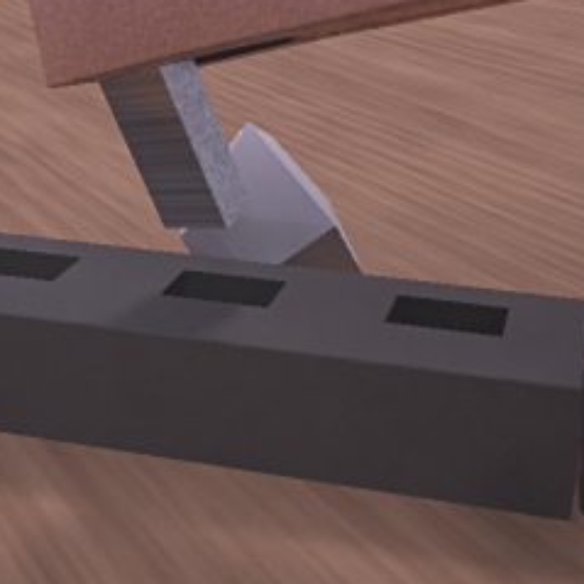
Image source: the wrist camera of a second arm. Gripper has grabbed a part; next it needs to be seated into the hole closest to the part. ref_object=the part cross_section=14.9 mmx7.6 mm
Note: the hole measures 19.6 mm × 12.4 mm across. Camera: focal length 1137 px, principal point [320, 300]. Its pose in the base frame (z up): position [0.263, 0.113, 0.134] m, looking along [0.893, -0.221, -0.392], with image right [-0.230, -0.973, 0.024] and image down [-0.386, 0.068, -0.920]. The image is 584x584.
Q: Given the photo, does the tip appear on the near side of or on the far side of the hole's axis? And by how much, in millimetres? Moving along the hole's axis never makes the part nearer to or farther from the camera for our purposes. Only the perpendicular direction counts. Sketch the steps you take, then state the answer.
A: Tip at [208, 217], hole at [224, 288]
Gap along the axis ≈ 12.1 mm
Pushed straight in, it lands at [209, 281]
Its miss has a component of 6.9 px to the far side
Scale that way ≈ 2.14 px/mm
Offset = 6.9 / 2.14 = 3.2 mm
Answer: 3.2 mm to the far side

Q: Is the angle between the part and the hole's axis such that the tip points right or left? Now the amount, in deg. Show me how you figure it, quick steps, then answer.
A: Tip at [208, 217]
20 mm back along its center line: [164, 114]
If it were straight, that would be at [206, 104]
The difference has a component of 42.6 px left
At about 6.02 px/mm, that's 42.6 / 6.02 = 7.1 mm
Its tail end leans asin(7.1 / 20) = 21° that way, so its tip points right
Answer: 21° right

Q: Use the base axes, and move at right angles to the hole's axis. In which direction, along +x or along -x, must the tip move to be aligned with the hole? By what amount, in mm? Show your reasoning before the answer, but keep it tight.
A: Move right ≈ 2.6 mm, along [-0.14, -0.99, 0.00]
Move to the far side ≈ -3.2 mm, along [0.99, -0.14, 0.00]
x: 2.6 × -0.14 + -3.2 × 0.99 = -3.5 mm
Answer: 3.5 mm -x

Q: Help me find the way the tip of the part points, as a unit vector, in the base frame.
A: [0.03, -0.36, -0.93]

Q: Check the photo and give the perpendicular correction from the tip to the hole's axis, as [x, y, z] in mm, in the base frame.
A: [-3.6, -2.1, 0.0]

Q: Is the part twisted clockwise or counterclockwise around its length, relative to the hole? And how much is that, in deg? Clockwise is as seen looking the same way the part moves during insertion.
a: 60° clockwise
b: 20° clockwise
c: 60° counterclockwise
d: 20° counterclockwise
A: b

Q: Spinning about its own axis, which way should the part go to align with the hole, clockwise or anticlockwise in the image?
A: It should go anticlockwise.

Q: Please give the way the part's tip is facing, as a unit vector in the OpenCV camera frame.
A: [0.32, 0.82, 0.47]

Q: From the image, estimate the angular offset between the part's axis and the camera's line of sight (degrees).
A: 68

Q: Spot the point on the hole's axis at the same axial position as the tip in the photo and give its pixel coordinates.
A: [223, 223]

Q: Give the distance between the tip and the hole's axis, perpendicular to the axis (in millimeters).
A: 4.1
